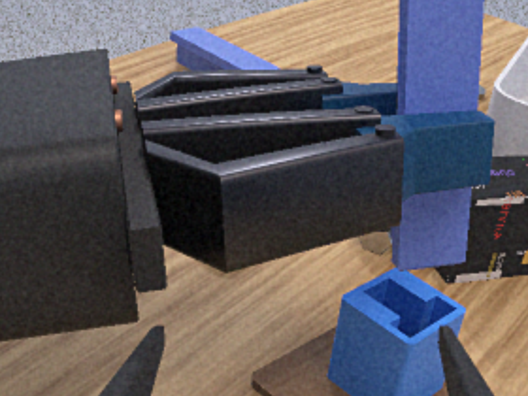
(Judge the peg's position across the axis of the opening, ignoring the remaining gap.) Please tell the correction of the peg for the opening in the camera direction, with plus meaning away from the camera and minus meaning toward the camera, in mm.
-1.9 mm

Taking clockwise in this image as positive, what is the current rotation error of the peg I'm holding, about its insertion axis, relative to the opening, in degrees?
+31°

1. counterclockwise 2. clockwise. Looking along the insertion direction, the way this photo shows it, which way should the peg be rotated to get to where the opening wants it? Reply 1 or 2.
1

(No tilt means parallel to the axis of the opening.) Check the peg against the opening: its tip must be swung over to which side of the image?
Left

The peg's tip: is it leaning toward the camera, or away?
toward

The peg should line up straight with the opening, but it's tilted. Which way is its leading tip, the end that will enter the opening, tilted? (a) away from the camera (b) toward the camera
b

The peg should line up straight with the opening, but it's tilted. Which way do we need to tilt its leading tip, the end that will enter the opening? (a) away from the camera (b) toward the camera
a
